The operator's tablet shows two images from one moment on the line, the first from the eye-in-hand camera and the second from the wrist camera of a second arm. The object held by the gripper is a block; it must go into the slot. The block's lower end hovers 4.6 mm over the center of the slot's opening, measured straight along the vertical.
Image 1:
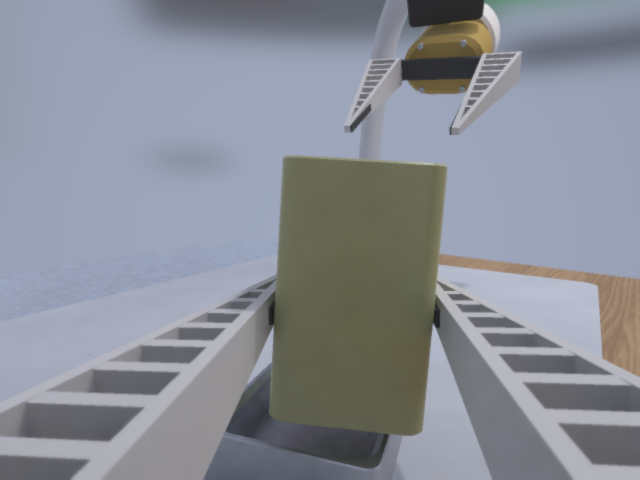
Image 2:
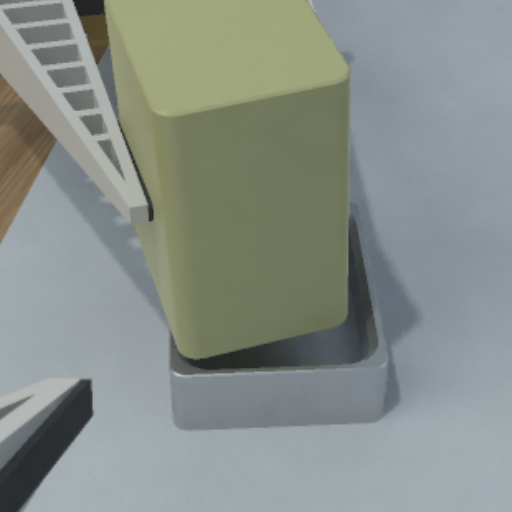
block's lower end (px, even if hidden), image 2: (236, 267)
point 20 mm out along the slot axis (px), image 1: (323, 334)
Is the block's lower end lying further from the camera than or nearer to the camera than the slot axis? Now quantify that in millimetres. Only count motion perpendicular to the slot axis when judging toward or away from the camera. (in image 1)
nearer, 3.1 mm
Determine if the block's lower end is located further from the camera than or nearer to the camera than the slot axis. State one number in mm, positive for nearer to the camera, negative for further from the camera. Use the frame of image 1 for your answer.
3.1
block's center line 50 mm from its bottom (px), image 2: (225, 106)
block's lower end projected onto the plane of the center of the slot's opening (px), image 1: (347, 395)
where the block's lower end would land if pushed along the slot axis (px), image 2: (236, 281)
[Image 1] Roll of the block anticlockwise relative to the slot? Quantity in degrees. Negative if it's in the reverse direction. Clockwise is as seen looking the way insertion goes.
13
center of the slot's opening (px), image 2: (271, 281)
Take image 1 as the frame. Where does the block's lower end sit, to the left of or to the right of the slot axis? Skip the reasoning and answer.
right
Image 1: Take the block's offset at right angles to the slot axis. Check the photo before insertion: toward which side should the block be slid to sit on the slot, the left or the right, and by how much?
The left, 8.5 mm
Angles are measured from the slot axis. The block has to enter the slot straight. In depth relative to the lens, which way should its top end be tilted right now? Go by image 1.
Toward the lens
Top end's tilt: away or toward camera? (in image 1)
away
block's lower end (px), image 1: (347, 383)
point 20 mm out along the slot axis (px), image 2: (271, 219)
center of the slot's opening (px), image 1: (322, 390)
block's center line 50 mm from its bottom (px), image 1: (358, 234)
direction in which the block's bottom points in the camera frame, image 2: [0.04, 0.73, 0.68]
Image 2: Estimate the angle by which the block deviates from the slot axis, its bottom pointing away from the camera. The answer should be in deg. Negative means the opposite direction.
3
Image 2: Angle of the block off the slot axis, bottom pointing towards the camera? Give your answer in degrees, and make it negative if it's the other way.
-3
